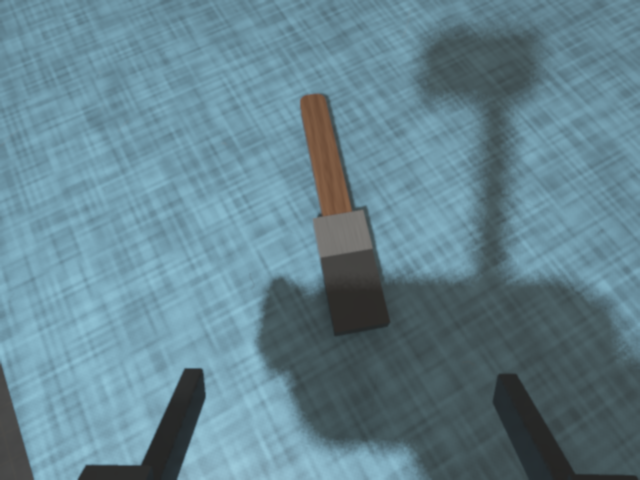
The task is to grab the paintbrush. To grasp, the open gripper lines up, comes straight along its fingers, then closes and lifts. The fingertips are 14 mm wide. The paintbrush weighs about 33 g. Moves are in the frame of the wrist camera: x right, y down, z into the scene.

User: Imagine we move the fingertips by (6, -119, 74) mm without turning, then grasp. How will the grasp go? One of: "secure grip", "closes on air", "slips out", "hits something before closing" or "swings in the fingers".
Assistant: closes on air

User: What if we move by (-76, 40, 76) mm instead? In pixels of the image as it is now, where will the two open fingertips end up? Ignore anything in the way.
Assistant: (98, 412) and (296, 416)

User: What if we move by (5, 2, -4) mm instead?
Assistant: (217, 389) and (512, 394)

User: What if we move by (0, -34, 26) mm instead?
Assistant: (221, 282) and (470, 286)

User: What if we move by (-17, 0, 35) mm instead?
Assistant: (187, 357) and (425, 361)

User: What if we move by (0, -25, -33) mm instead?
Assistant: (178, 332) and (535, 338)

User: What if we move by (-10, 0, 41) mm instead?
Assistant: (204, 354) and (436, 358)

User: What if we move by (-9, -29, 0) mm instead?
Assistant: (182, 303) and (469, 308)
